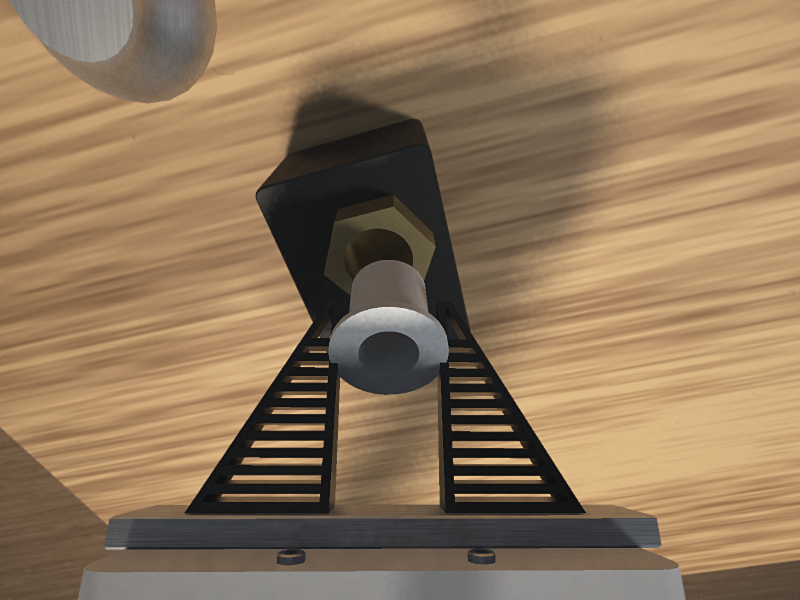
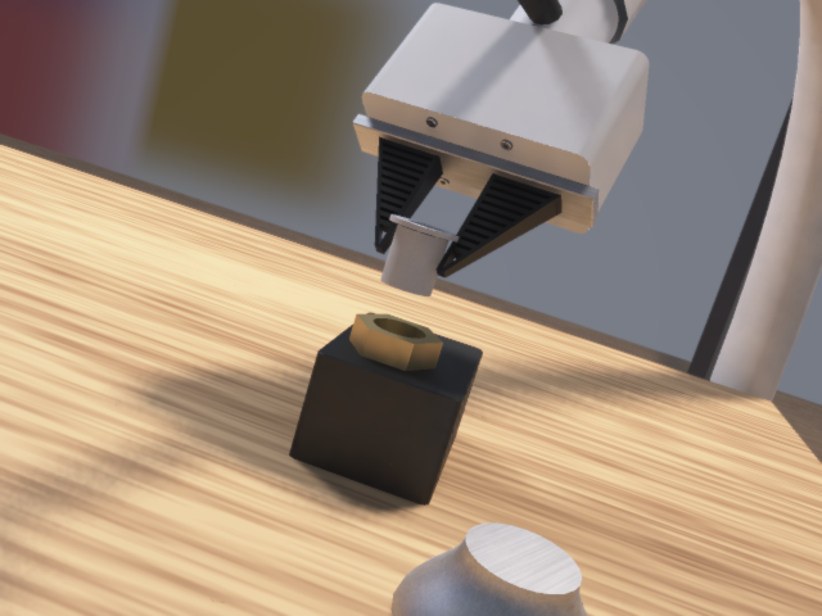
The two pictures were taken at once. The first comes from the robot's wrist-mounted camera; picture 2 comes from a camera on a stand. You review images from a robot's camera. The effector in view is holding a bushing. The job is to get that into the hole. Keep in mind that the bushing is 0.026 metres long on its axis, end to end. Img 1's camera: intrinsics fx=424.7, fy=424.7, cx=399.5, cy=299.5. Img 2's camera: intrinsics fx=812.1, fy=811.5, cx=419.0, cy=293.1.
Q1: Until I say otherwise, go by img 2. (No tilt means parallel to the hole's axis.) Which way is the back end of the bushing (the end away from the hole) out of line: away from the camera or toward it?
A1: Away from the camera
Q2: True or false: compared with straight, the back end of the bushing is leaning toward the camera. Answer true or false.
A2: false
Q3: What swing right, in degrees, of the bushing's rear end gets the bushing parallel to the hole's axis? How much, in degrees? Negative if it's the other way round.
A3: -1
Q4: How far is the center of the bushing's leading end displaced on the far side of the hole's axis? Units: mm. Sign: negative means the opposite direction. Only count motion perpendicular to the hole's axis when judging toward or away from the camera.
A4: 2.9
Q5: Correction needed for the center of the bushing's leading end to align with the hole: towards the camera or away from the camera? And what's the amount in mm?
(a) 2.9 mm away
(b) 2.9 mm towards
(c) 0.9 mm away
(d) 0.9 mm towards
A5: b
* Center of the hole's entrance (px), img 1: (378, 260)
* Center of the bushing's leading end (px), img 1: (388, 291)
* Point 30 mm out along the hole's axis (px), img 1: (375, 314)
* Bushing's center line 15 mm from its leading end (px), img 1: (388, 324)
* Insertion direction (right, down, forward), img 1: [-0.01, -0.53, 0.85]
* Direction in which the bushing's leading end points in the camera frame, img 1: [-0.02, -0.59, 0.80]
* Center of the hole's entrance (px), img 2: (399, 328)
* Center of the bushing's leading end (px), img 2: (405, 287)
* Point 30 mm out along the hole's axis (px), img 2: (420, 256)
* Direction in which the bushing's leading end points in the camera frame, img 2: [-0.31, 0.94, 0.13]
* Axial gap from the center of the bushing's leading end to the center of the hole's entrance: 15.8 mm
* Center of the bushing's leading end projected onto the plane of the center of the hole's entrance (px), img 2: (394, 324)
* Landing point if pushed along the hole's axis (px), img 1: (389, 265)
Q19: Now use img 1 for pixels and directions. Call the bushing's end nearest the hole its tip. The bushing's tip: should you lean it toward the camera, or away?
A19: away
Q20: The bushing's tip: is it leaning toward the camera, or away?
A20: toward
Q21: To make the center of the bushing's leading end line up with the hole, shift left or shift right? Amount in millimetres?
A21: 3.3 mm left
